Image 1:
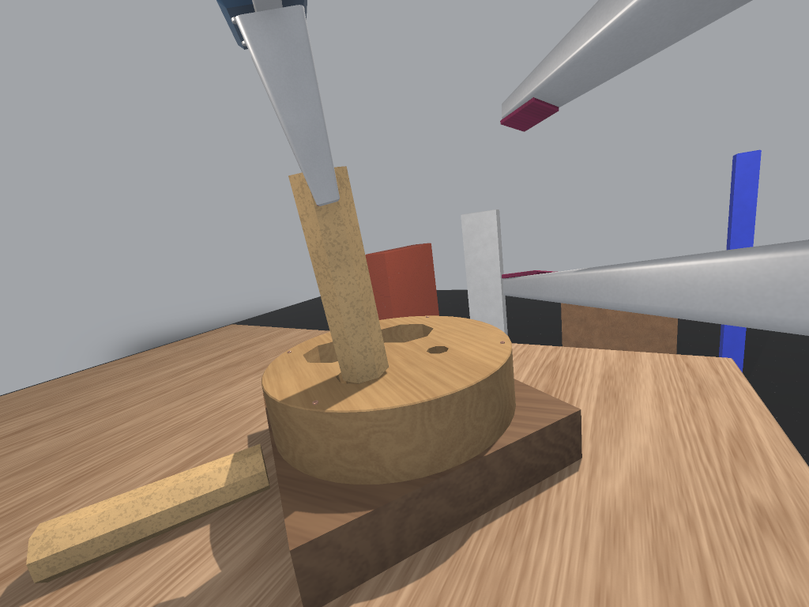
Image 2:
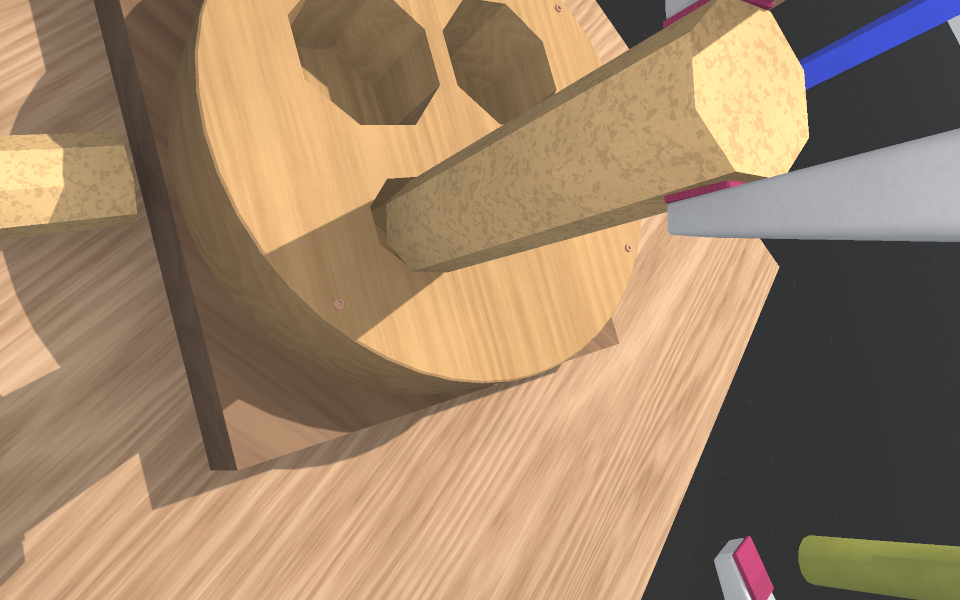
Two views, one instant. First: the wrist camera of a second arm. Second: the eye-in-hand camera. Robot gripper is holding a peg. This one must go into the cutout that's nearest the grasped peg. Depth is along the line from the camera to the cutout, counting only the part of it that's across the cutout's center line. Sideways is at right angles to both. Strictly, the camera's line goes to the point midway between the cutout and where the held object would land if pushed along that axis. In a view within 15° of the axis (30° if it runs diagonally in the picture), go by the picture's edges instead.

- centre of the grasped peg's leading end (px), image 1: [364, 369]
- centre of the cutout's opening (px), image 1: [360, 373]
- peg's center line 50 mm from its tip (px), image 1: [351, 311]
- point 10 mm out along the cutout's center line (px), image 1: [358, 361]
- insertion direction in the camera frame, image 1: [0.13, 0.97, 0.21]
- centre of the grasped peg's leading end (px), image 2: [428, 227]
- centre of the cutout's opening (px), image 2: [415, 221]
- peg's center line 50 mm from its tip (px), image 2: [495, 198]
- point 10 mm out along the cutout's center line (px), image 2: [427, 213]
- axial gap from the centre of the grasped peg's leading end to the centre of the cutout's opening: 4 mm
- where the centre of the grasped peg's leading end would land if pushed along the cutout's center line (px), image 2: [423, 229]
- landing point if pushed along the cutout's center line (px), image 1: [365, 373]
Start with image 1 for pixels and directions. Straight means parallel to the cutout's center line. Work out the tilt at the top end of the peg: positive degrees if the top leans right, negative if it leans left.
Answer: -4°
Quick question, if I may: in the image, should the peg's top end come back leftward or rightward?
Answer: It should come back 4° rightward.
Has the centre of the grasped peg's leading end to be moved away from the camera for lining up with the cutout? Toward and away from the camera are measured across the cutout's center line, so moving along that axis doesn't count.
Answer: yes
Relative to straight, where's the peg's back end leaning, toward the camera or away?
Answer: It's leaning toward the camera.
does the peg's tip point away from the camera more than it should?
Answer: yes
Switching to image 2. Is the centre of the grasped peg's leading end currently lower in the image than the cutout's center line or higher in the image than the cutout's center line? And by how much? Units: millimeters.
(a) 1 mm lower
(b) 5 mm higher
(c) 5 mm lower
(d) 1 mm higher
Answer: c
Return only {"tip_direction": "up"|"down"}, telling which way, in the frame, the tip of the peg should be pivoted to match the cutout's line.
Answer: {"tip_direction": "down"}
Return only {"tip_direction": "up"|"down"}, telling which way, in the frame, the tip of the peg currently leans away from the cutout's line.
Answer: {"tip_direction": "up"}
